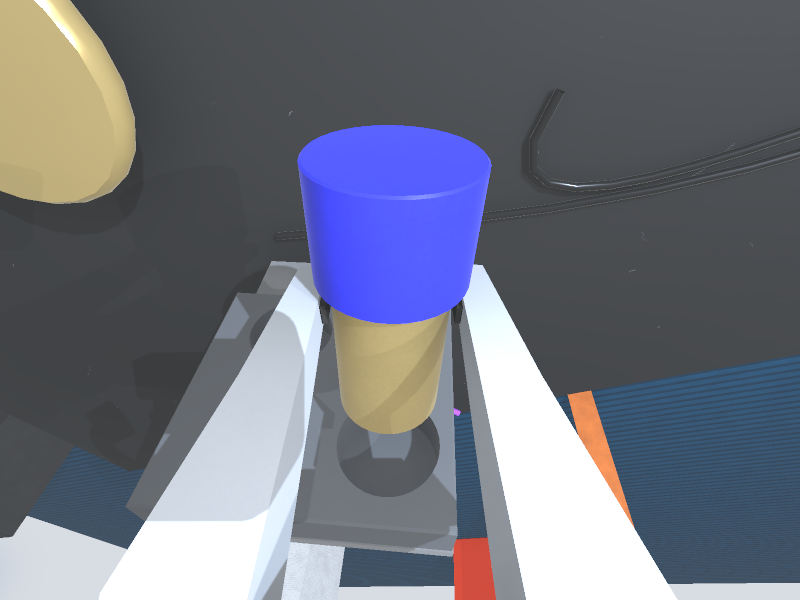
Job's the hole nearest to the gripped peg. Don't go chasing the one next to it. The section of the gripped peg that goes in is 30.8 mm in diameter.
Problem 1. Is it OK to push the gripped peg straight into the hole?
Not yet. Swing the gripped peg's back end 4° toward the viewer, pivoting on its tip. Move the gripped peg 6.3 mm toward the viewer. Then guide it straight in.
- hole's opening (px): (388, 442)
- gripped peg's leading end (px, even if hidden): (388, 394)
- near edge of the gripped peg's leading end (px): (389, 431)
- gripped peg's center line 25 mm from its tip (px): (390, 340)
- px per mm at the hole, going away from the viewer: 2.8
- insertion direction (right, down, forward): [0.00, 0.72, 0.69]
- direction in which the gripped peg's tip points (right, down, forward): [-0.03, 0.77, 0.63]
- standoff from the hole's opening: 20.7 mm
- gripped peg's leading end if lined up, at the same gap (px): (387, 412)
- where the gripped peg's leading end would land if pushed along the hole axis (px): (389, 425)
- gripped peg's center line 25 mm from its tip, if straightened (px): (387, 346)
